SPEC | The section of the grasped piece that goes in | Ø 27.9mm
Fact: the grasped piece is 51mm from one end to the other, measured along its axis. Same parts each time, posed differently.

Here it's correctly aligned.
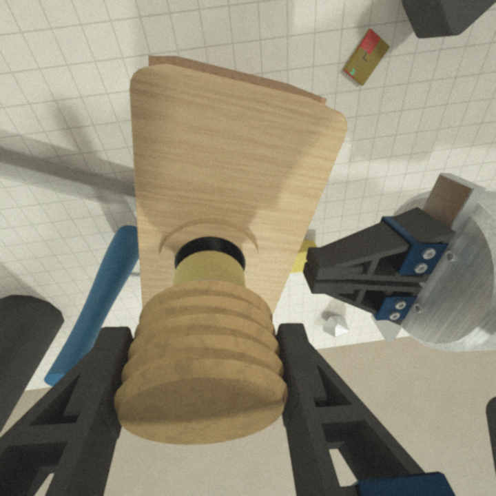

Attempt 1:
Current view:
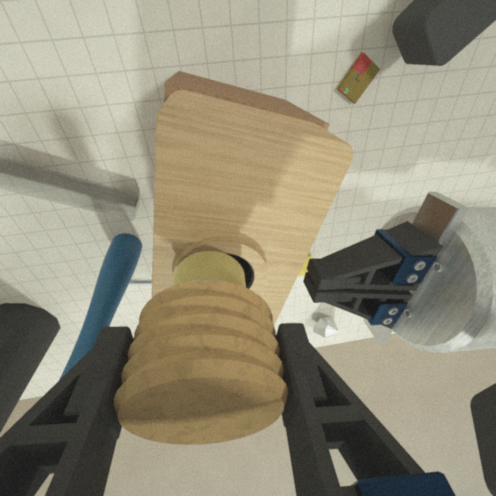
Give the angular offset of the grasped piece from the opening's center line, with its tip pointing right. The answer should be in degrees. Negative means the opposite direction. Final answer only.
+3

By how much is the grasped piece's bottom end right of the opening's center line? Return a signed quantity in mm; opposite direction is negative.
-4.7

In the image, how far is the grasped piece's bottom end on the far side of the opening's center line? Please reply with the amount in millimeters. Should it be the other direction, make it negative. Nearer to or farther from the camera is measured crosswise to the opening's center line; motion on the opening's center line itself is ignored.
-8.5

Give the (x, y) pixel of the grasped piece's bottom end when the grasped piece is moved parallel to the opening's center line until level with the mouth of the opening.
(209, 266)

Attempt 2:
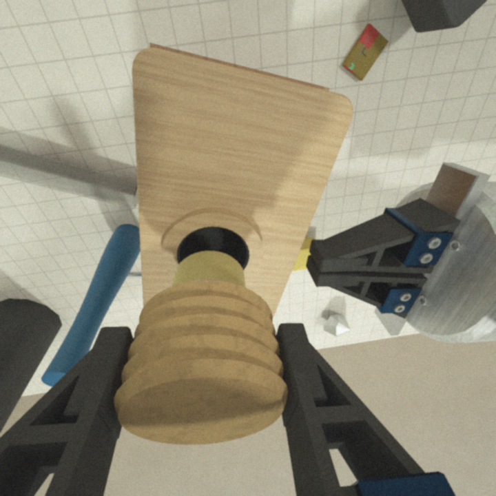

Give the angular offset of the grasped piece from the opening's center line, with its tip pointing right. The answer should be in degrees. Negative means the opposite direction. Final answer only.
+1

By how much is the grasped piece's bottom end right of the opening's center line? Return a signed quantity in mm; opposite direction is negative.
-1.4

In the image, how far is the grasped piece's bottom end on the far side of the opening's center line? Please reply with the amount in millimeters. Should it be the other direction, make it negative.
+4.5

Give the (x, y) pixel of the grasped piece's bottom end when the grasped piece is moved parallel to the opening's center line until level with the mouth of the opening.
(210, 265)

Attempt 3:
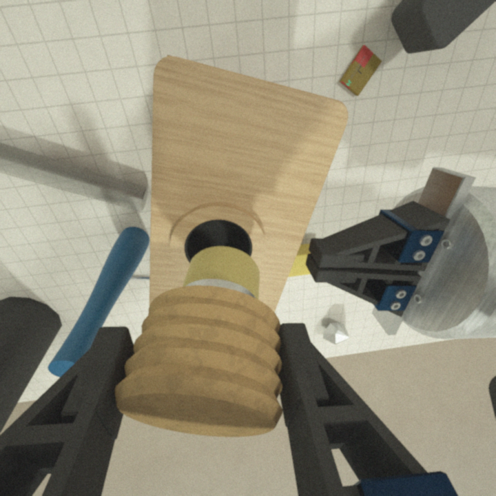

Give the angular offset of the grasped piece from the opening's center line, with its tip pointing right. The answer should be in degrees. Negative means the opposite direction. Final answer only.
+9

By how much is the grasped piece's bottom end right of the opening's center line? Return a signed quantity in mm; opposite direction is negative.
+2.4

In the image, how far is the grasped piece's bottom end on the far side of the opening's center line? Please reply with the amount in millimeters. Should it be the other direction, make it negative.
+0.2

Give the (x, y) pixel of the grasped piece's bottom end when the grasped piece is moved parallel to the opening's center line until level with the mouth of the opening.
(224, 250)
